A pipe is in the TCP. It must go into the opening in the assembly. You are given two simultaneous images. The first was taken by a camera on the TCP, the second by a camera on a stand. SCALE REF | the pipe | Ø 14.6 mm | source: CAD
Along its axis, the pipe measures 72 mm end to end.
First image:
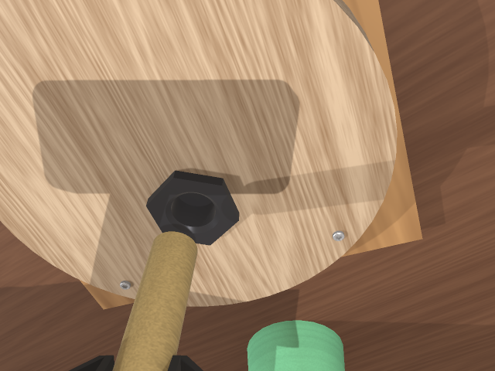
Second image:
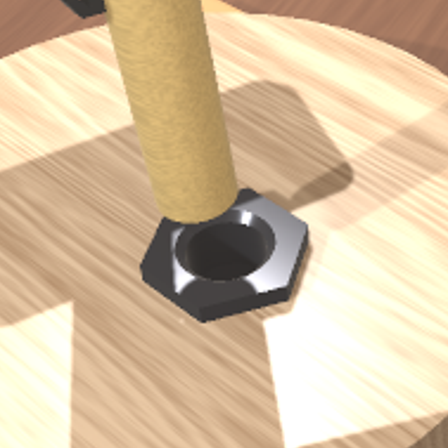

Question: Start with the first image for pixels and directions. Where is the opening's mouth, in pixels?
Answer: (192, 213)
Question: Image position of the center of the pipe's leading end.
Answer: (175, 248)
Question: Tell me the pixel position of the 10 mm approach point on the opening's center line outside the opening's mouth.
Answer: (189, 233)
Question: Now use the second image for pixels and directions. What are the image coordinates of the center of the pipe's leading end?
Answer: (197, 193)
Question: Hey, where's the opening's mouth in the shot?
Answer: (225, 244)
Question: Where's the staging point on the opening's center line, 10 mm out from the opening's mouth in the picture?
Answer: (219, 205)
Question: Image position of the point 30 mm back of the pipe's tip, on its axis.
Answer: (164, 56)
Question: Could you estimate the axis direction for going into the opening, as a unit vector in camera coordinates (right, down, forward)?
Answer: [0.02, 0.73, 0.69]
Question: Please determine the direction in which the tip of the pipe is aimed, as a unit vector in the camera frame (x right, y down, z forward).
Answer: [0.06, 0.72, 0.69]
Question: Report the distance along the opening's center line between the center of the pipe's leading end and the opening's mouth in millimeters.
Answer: 15.9 mm
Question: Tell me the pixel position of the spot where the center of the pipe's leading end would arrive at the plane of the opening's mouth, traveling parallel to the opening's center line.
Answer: (207, 256)
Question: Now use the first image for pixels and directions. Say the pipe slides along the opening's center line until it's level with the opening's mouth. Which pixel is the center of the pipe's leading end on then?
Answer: (181, 215)
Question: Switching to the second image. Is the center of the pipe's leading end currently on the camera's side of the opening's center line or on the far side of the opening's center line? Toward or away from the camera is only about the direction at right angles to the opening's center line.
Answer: camera's side
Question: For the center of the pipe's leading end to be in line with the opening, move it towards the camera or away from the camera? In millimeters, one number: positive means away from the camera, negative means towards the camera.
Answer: 2.3
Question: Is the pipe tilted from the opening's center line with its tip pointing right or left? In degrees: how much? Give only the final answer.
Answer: right, 2 deg
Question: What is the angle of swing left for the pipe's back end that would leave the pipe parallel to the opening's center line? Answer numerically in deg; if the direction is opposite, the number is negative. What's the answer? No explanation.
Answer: -2
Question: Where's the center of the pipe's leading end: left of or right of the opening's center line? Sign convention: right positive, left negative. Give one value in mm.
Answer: -3.5
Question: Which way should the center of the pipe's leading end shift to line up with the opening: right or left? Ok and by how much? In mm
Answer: right, 3.5 mm
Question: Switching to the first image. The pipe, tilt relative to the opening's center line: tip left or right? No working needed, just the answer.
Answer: right
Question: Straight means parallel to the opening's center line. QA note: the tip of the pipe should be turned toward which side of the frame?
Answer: Left
